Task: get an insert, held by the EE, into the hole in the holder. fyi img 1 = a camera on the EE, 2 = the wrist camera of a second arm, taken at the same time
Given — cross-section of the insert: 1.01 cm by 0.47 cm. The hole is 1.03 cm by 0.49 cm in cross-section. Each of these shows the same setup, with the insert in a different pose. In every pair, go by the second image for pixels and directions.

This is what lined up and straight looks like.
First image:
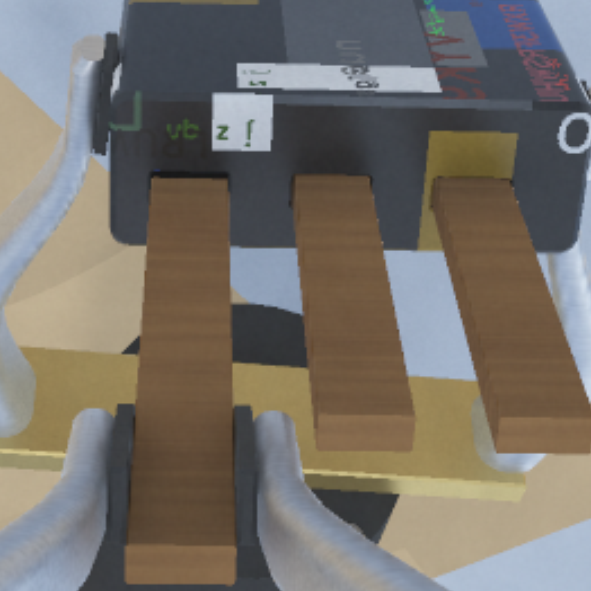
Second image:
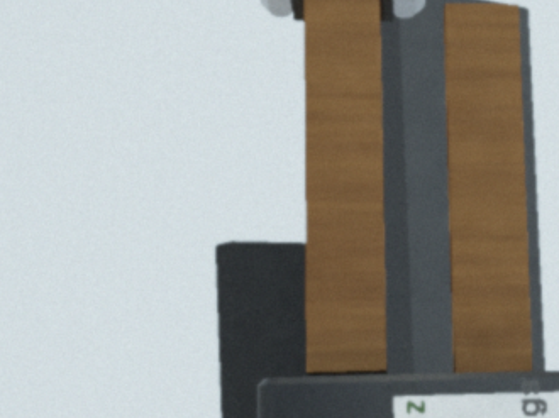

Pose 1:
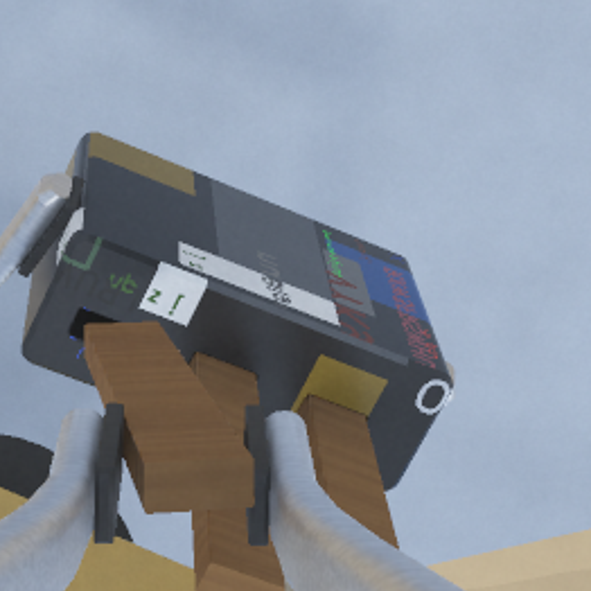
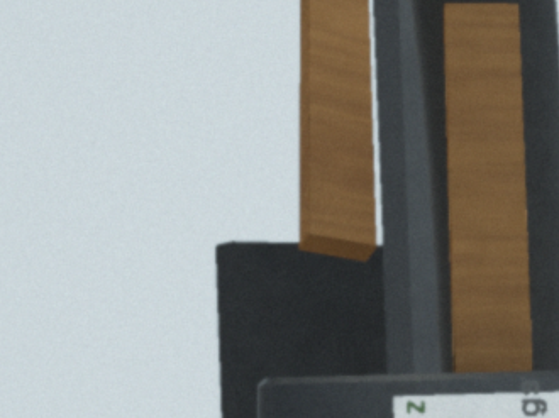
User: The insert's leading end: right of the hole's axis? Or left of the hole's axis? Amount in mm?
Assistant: Left, 1.0 mm

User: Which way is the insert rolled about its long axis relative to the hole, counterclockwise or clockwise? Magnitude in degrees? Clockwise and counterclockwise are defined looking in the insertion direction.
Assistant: Counterclockwise, 23 degrees

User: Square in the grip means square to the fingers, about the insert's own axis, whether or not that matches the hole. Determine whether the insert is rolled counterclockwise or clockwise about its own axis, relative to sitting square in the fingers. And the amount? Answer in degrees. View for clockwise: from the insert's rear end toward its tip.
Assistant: Counterclockwise, 2 degrees

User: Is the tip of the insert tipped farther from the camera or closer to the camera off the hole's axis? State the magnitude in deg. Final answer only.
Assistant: Closer, 19 degrees
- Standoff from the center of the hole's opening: 19.9 mm

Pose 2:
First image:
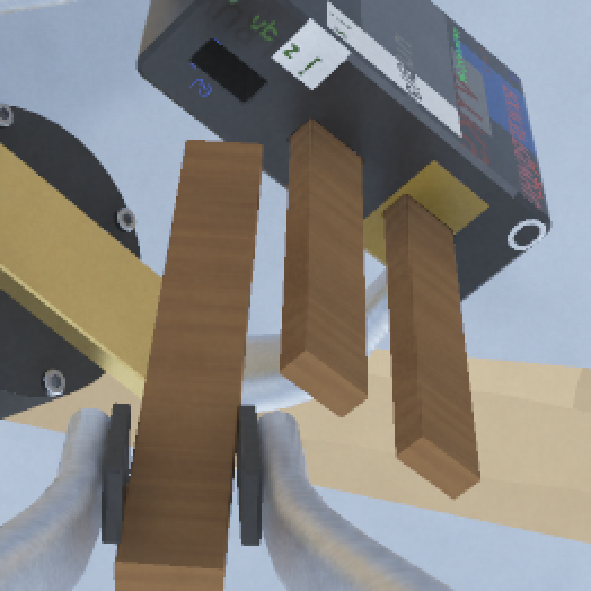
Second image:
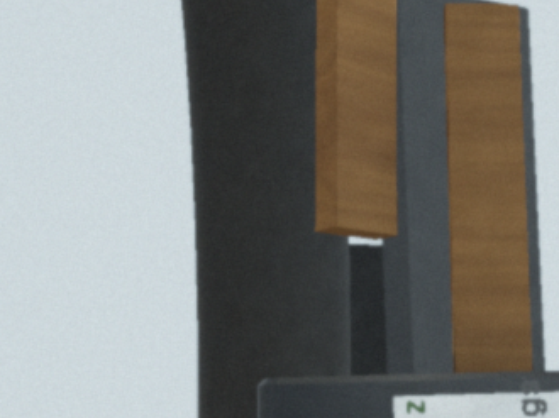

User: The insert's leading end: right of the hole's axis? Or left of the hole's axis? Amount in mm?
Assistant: Right, 1.5 mm

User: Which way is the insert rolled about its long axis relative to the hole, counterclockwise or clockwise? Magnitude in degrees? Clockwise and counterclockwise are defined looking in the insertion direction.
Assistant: Counterclockwise, 40 degrees

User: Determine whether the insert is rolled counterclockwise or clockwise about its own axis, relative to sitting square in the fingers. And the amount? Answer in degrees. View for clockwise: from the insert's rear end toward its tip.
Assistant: 0 degrees

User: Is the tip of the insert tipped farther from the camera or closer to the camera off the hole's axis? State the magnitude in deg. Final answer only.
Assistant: Farther, 2 degrees
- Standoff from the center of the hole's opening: 19.5 mm

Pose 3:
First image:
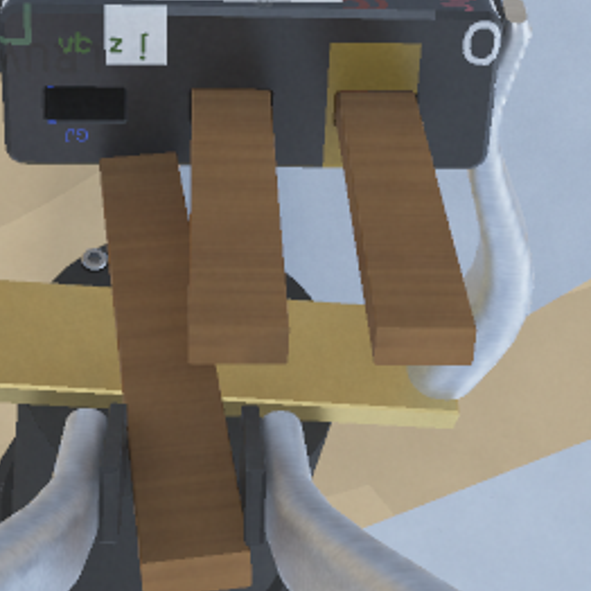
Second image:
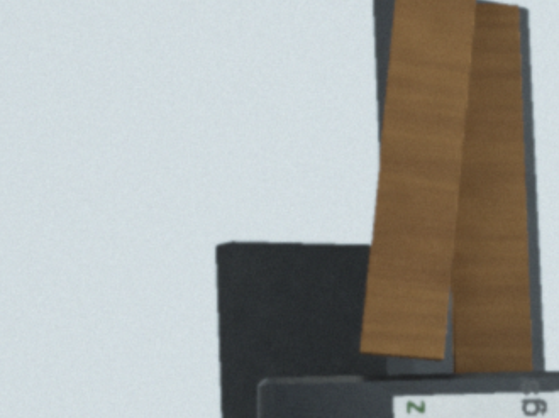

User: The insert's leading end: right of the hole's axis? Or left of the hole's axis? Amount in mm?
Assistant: Right, 6.8 mm

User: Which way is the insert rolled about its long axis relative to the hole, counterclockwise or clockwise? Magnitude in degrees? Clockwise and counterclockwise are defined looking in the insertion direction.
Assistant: Counterclockwise, 3 degrees

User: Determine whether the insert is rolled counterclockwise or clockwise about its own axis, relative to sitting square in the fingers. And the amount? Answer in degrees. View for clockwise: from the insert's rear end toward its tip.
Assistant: Counterclockwise, 3 degrees

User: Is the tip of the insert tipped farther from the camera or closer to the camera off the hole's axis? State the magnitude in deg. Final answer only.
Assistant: Farther, 3 degrees
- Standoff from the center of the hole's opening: 2.2 mm
